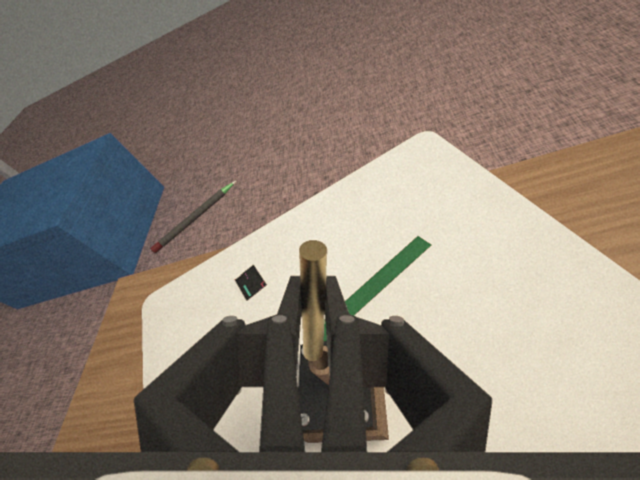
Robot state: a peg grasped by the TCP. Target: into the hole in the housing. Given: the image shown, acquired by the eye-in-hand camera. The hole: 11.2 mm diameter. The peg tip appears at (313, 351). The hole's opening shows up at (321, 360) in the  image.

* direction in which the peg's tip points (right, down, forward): [0.00, 0.70, 0.72]
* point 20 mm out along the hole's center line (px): (308, 347)
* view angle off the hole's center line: 28°
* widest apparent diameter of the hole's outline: 20 px
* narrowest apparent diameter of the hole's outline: 18 px
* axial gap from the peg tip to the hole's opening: 15.0 mm
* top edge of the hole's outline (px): (321, 350)
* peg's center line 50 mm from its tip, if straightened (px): (269, 311)
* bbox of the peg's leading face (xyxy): [303, 342, 322, 360]
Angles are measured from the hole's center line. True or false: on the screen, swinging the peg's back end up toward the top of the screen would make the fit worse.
True
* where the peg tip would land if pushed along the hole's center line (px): (323, 360)
